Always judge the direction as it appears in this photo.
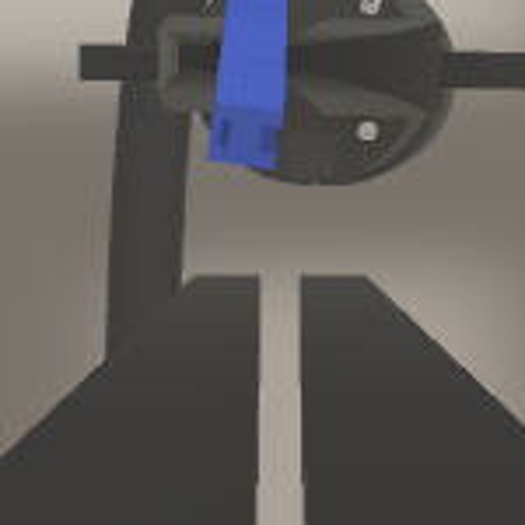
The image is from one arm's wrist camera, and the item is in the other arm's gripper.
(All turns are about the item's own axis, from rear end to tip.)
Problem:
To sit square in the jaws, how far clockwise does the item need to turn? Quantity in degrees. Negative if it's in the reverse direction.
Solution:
-12
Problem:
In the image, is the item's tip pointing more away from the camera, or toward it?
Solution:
Toward
